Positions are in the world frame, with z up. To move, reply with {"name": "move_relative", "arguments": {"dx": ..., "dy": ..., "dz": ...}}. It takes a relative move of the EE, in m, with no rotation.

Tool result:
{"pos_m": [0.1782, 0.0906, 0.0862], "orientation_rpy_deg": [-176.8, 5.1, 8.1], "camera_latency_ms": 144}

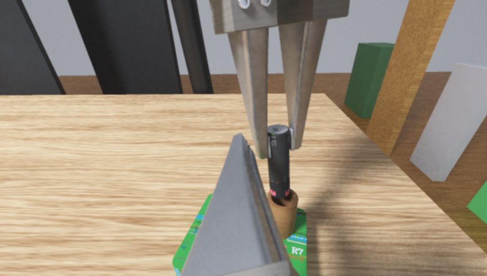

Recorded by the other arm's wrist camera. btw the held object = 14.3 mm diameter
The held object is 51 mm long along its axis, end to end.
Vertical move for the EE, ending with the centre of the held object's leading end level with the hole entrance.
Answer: {"name": "move_relative", "arguments": {"dx": 0.0000, "dy": 0.0000, "dz": -0.0008}}
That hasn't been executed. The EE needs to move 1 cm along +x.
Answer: {"name": "move_relative", "arguments": {"dx": 0.0100, "dy": 0.0000, "dz": 0.0000}}
